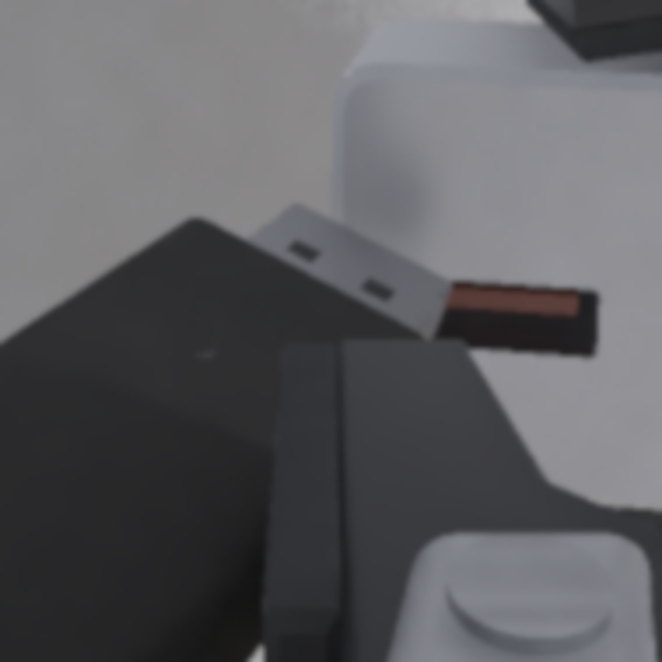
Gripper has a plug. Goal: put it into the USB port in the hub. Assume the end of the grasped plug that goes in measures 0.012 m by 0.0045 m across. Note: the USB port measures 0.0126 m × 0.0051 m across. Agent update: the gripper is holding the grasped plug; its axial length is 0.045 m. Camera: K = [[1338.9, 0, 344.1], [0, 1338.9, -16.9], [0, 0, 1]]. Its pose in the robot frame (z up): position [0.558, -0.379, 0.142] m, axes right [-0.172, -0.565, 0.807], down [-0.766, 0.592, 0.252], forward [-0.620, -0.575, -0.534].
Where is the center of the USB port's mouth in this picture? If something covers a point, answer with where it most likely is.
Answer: x=506, y=318

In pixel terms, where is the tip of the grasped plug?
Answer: x=363, y=267

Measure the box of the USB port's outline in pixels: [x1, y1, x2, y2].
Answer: [414, 277, 600, 359]

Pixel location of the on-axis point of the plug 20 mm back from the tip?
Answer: x=222, y=403

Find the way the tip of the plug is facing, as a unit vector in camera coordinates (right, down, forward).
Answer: [0.39, -0.17, 0.91]

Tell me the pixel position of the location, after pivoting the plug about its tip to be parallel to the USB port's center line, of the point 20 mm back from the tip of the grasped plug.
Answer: x=309, y=415

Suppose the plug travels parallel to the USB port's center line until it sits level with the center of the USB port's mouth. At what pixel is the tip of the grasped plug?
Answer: x=371, y=246

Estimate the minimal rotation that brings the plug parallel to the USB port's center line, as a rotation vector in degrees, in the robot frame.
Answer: [12, -7, -2]

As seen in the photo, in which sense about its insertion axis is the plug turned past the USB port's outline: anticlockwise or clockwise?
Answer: clockwise

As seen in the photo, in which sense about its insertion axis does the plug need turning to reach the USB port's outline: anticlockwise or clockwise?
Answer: anticlockwise

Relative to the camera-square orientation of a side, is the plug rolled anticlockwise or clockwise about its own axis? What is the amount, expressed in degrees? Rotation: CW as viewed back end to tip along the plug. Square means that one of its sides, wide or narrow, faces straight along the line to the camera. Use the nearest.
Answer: 23° anticlockwise

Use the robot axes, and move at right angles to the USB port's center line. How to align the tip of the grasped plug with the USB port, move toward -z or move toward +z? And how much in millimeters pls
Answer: 9.0 mm +z

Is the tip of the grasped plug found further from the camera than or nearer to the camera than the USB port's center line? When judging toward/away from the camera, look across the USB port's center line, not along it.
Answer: Nearer

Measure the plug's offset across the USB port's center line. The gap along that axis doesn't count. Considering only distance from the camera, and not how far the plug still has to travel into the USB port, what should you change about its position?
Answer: Move it farther from the camera

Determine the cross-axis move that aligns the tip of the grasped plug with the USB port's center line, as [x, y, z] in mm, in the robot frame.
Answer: [-4.9, -2.1, 9.0]

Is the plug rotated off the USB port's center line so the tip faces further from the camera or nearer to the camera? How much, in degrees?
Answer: 3° nearer

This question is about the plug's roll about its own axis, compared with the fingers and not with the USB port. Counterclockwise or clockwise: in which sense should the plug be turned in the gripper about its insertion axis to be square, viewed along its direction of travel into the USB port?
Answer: Counterclockwise

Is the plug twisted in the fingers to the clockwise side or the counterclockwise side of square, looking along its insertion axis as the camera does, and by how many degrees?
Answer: the clockwise side, 19 degrees

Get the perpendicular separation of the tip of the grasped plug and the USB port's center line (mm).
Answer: 10.5
